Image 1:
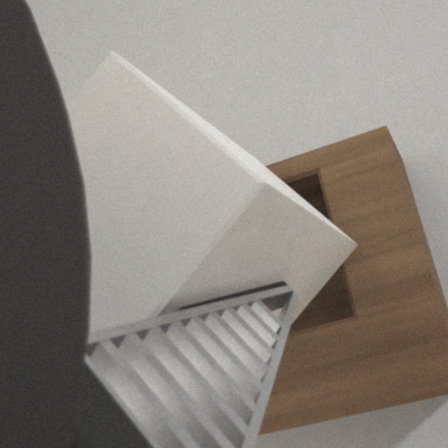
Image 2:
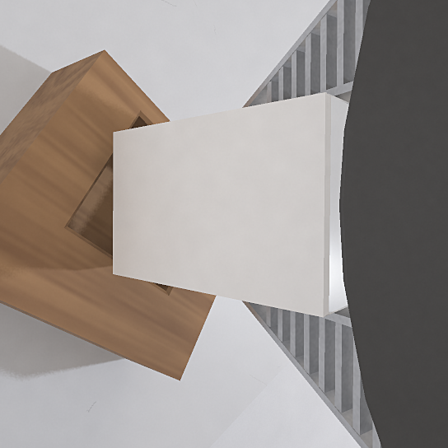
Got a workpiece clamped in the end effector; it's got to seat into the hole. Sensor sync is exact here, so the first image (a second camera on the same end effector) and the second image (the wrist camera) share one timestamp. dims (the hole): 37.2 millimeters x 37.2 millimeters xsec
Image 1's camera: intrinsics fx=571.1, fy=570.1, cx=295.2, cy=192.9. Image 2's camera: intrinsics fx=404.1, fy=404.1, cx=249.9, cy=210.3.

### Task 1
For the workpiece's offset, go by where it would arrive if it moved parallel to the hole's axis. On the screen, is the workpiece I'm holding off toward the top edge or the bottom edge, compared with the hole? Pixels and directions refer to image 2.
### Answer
top
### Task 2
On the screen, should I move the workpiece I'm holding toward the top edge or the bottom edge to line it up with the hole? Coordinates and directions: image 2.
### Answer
bottom
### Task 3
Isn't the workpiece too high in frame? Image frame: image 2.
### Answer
Yes
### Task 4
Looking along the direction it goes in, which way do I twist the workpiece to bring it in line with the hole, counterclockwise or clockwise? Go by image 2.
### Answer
Twist it 34.4° clockwise.
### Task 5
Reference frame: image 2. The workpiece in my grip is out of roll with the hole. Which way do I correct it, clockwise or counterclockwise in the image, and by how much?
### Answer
Clockwise, by 34.4°.
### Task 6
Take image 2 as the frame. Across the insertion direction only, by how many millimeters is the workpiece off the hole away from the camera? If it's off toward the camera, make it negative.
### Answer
+0.6 mm
